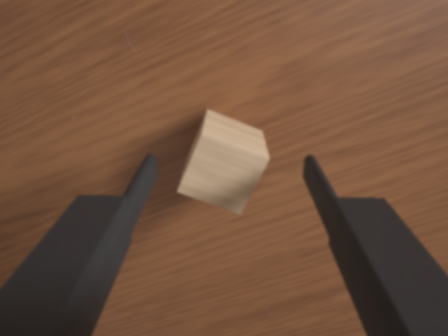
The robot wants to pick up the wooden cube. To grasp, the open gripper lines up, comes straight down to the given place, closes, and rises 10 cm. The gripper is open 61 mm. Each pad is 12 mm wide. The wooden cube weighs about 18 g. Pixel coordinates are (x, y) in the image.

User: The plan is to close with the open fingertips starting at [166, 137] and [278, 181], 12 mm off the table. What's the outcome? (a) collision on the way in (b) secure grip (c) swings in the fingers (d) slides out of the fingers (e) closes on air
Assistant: b
